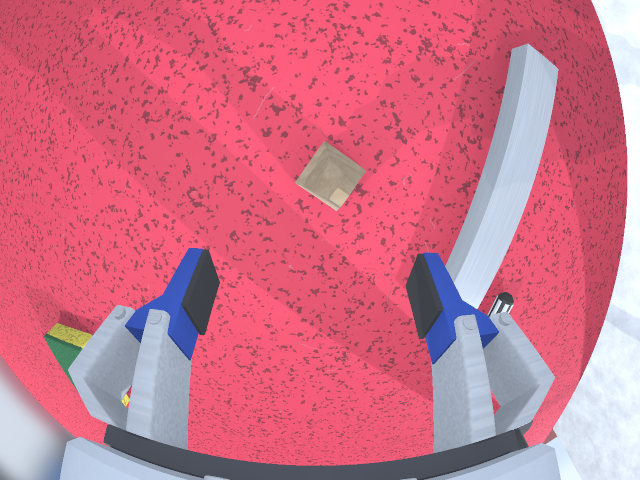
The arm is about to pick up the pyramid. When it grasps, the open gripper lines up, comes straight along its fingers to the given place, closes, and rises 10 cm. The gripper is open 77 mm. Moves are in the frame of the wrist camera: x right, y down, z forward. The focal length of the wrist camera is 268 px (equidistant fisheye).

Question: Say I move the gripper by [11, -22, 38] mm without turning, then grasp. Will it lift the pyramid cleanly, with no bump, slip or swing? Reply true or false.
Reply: false

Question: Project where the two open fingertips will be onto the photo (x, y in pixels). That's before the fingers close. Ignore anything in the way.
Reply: [261, 218] and [406, 221]

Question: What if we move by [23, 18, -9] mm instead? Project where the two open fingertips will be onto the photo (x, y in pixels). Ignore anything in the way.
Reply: [269, 320] and [469, 315]

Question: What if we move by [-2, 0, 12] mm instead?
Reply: [221, 263] and [398, 267]

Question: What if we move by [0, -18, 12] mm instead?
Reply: [225, 221] and [402, 224]

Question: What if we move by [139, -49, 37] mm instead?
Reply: [484, 175] and [559, 189]

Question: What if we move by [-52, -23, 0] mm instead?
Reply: [118, 212] and [277, 211]

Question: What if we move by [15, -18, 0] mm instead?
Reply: [250, 219] and [444, 224]

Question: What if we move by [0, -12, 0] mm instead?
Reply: [214, 234] and [411, 238]
